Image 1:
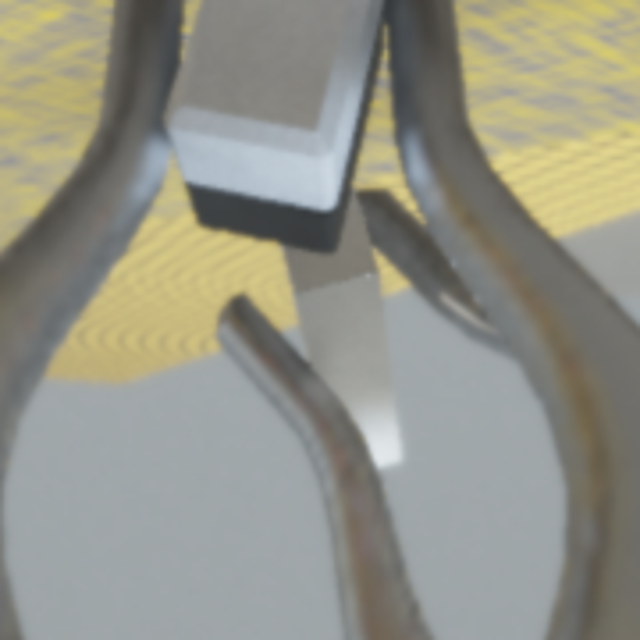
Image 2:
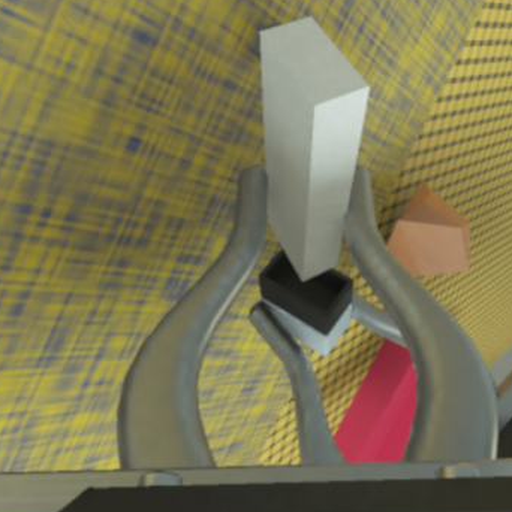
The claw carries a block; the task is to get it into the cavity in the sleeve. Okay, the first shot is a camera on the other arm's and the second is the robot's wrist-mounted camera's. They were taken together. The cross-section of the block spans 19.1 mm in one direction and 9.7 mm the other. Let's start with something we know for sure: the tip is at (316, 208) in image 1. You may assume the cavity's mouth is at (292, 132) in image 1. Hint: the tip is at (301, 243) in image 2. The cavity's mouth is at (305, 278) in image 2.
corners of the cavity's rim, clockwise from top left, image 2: (287, 248), (348, 282), (325, 312), (263, 275)
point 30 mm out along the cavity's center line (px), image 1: (304, 238)

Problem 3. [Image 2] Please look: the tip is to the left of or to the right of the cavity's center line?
left

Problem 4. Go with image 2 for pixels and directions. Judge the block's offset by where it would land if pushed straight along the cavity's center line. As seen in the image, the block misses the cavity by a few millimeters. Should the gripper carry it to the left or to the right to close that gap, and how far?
To the right, 0.9 mm
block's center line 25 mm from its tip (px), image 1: (333, 305)
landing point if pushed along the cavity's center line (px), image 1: (310, 138)
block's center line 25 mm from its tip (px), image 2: (305, 185)
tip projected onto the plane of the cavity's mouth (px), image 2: (302, 283)

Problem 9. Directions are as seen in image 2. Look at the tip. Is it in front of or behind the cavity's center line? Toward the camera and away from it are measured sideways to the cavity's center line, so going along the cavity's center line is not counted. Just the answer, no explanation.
in front

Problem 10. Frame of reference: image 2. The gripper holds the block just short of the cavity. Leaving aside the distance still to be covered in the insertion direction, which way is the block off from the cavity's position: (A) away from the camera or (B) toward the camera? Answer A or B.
B

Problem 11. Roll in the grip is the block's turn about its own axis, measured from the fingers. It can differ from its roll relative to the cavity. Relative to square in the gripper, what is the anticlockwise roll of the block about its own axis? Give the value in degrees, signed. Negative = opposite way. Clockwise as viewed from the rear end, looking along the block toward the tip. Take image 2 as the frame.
27.2

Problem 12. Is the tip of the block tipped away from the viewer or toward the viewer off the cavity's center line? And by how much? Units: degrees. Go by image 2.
7.7 degrees away

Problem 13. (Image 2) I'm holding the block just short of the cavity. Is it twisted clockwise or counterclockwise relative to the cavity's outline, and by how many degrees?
Clockwise, 27.3 degrees.

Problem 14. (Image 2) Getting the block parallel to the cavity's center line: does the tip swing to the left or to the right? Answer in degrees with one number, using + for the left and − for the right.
-2.5

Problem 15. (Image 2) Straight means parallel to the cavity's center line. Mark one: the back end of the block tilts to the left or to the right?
right
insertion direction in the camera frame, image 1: [-0.06, -0.52, -0.85]
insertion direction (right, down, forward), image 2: [0.00, 0.68, 0.74]
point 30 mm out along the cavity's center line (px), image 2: (304, 208)
